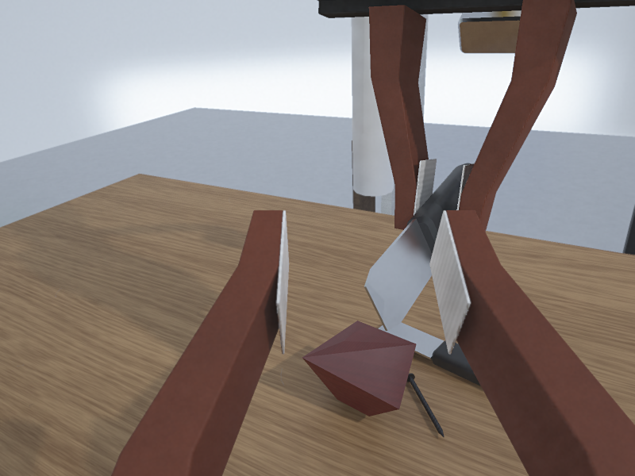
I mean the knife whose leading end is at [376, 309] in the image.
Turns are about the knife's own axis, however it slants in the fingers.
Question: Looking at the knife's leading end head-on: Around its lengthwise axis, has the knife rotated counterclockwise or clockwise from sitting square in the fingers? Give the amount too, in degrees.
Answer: 25° counterclockwise
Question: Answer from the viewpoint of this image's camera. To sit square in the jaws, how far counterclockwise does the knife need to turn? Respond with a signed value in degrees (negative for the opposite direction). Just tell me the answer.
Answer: -25
